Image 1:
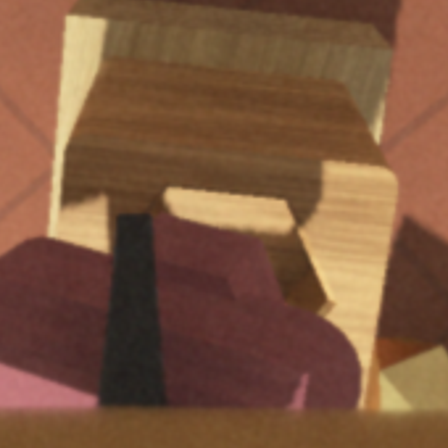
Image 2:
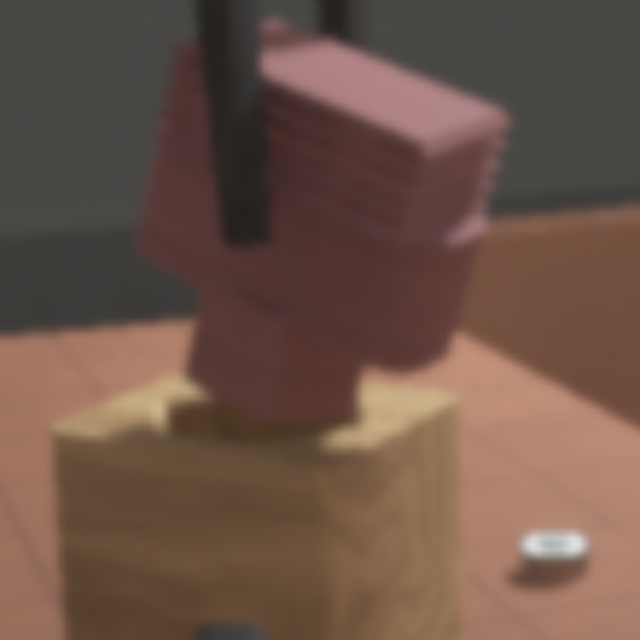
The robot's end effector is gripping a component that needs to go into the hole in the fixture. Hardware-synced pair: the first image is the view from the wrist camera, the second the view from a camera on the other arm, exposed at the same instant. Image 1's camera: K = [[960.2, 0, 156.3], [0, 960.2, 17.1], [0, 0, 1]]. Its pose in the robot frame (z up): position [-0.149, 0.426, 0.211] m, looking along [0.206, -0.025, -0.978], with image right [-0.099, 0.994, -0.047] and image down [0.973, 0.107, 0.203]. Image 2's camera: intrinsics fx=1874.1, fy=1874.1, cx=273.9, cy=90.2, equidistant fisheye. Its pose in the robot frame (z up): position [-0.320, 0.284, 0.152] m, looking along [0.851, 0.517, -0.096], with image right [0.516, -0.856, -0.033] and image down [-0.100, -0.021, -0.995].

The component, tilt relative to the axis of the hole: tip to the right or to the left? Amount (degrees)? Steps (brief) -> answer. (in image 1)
Tip at (201,306)
10 mm back along its center line: (178,333)
If it were straight, that would be at (201,341)
The difference has a component of 22.6 px to the left
At about 7.17 px/mm, that's 22.6 / 7.17 = 3.2 mm
Its tail end leans asin(3.2 / 10) = 19° that way, so its tip points to the right
Answer: right, 19 degrees
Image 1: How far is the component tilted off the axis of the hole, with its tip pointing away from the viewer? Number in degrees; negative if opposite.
+6
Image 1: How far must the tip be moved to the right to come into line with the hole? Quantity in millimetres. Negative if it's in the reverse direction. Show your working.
Tip at (201,306), hole at (215,289)
Gap along the axis ≈ 5.6 mm
Pushed straight in, it lands at (201,288)
Its miss has a component of 14.0 px to the left
Scale that way ≈ 6.45 px/mm
Offset = 14.0 / 6.45 = 2.2 mm
Answer: +2.2
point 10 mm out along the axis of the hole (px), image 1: (216,322)
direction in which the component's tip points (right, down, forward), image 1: [0.36, -0.10, 0.93]
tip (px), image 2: (269,379)
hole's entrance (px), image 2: (258,412)
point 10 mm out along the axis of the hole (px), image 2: (255,350)
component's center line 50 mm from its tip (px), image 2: (342,82)
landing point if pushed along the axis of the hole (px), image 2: (270,413)
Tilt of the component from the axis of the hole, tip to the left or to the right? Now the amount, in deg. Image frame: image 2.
left, 14 degrees
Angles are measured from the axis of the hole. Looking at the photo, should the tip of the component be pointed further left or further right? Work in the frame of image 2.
It should be pointed further right.
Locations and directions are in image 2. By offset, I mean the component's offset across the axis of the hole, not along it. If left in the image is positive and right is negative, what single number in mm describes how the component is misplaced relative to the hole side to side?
-1.9 mm
